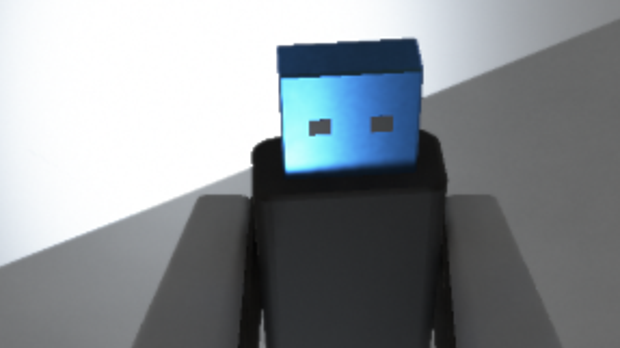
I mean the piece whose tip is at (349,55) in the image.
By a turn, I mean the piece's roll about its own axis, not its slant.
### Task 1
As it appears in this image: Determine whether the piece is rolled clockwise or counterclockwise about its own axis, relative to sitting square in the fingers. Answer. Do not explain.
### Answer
counterclockwise
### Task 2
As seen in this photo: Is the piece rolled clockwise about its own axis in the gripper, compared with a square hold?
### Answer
no
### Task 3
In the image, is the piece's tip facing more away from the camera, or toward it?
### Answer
toward
